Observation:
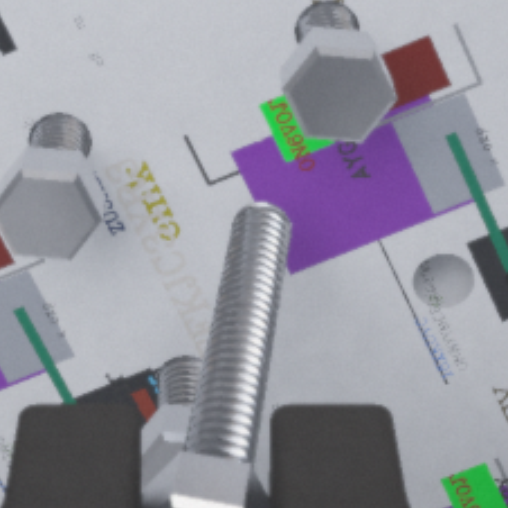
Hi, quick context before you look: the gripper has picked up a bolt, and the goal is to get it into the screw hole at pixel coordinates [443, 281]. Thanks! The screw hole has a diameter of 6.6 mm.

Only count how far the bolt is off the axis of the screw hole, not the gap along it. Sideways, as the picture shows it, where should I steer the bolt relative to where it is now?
Further right
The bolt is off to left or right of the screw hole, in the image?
Left
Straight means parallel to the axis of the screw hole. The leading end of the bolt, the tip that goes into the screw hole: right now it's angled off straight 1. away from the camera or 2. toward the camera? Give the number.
2
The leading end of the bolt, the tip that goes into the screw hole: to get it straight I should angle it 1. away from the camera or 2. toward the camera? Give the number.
1
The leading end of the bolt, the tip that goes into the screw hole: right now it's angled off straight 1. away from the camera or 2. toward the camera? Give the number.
2
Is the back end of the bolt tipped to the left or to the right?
left
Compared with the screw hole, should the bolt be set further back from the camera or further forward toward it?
Further back
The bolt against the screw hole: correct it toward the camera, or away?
away
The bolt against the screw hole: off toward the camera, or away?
toward the camera
